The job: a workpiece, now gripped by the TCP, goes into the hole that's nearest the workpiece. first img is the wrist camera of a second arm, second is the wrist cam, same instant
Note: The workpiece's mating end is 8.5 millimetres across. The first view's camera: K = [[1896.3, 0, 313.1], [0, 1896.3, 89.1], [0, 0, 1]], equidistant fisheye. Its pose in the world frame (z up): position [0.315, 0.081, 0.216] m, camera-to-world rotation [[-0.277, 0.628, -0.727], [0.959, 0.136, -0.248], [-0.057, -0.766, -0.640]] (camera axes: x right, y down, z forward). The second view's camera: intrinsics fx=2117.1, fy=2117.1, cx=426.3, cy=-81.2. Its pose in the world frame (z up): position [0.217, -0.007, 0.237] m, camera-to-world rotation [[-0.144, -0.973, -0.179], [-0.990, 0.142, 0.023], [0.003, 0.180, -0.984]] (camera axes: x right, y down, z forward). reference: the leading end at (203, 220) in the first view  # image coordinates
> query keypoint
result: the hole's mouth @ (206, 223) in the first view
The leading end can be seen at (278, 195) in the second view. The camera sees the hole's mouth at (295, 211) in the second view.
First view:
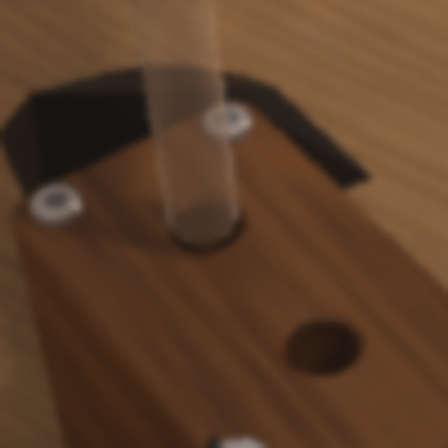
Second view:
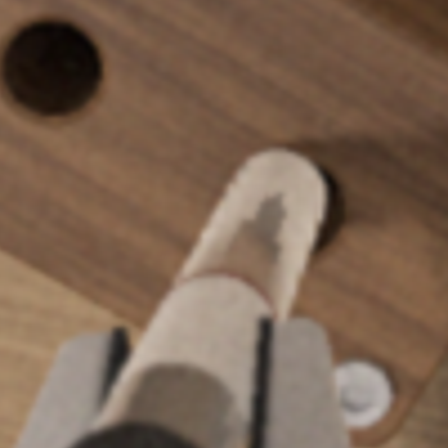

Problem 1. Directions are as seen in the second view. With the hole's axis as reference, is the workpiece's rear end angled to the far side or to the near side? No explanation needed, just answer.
near side
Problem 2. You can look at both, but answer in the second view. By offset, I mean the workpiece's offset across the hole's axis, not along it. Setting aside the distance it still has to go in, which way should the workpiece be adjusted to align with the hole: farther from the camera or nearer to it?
Farther
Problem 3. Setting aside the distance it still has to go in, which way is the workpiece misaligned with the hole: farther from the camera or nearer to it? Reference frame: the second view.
Nearer
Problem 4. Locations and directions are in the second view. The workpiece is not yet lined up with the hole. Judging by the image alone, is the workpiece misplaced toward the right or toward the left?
Toward the left
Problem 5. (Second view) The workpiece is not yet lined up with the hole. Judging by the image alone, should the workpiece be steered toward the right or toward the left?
Toward the right
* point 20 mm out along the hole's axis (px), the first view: (190, 99)
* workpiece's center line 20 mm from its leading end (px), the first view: (186, 105)
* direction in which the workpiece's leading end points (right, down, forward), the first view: [0.05, 0.71, 0.70]
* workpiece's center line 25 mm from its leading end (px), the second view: (244, 271)
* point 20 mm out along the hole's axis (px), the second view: (281, 290)
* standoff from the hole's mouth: 3.2 mm
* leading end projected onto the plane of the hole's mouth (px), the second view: (281, 184)
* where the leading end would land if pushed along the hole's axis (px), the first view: (205, 239)
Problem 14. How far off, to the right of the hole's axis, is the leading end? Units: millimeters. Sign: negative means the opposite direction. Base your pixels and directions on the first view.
-0.3
